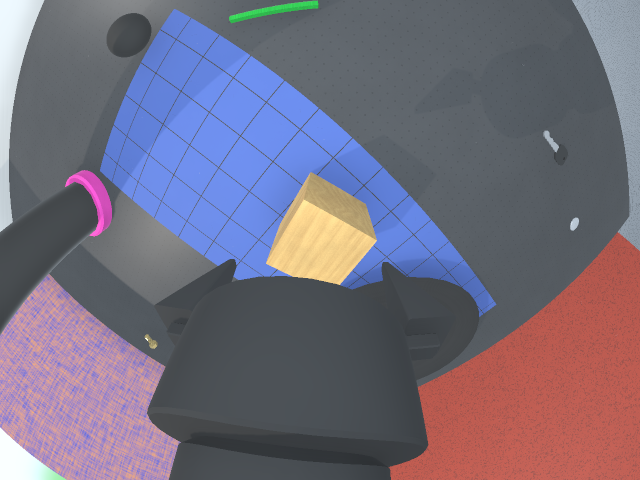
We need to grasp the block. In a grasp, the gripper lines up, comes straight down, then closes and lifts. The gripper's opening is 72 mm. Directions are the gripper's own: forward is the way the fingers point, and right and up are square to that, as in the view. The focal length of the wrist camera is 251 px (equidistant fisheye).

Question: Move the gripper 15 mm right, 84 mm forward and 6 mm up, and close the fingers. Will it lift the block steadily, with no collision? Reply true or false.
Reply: false
